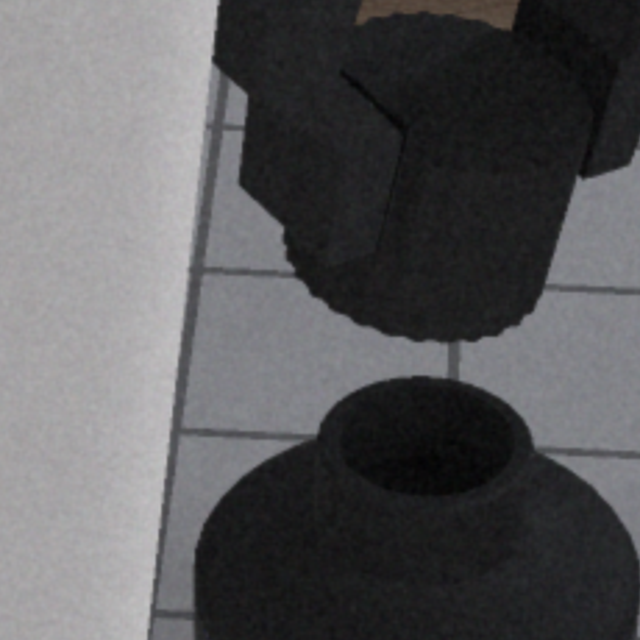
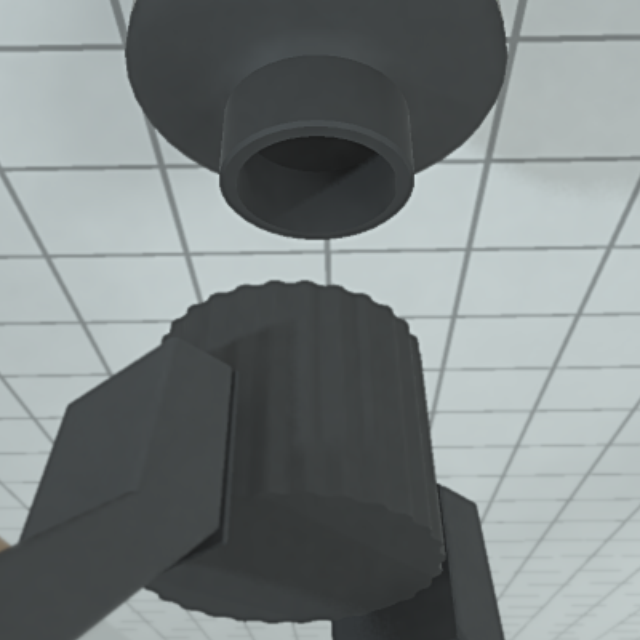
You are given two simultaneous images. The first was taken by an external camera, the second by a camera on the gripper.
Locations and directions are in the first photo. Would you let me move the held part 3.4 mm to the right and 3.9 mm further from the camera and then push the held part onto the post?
No. That move goes the wrong way. Tilt the held part's back end 9° to the left, pivoting on its leading end. Move the held part 3.4 mm to the right and 3.9 mm nearer to the camera. Then guide it straight on.
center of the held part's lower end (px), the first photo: (413, 259)
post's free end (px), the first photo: (425, 439)
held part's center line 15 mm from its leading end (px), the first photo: (436, 172)
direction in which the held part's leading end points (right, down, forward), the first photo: [-0.16, 0.69, 0.71]
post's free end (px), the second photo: (316, 188)
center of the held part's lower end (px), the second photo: (290, 364)
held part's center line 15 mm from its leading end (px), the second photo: (288, 460)
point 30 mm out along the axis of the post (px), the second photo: (316, 358)
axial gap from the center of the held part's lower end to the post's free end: 29.3 mm
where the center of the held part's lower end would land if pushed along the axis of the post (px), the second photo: (294, 200)
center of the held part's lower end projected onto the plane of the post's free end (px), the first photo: (403, 422)
